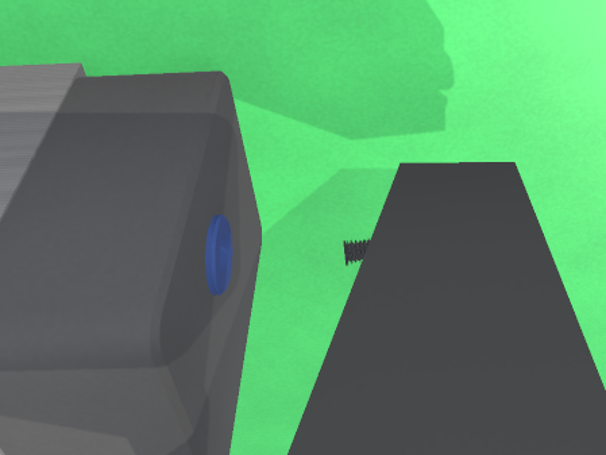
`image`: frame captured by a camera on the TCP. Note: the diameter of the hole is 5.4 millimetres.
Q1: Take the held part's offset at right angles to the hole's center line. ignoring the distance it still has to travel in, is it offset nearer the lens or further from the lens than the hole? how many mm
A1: further from the lens, 2.3 mm
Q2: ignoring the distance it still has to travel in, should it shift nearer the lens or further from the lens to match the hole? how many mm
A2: nearer the lens, 2.3 mm
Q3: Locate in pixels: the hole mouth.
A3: (224, 254)
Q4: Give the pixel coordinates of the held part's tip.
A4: (344, 253)
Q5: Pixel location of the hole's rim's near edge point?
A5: (219, 254)
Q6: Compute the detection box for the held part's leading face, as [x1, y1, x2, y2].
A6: [343, 240, 345, 266]
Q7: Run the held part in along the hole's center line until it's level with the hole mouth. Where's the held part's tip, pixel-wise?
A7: (227, 260)
